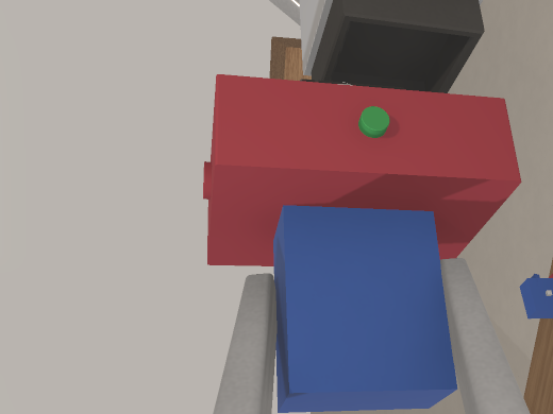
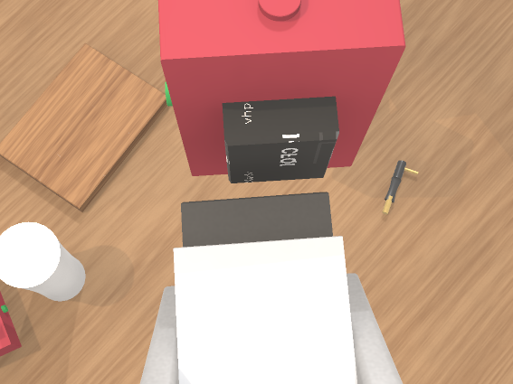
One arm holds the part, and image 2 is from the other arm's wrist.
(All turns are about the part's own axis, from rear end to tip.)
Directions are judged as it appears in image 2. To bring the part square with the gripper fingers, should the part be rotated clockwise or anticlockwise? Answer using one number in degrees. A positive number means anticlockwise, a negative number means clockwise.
-15
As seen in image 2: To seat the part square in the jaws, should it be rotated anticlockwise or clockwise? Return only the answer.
Clockwise
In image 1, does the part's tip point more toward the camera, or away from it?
Away
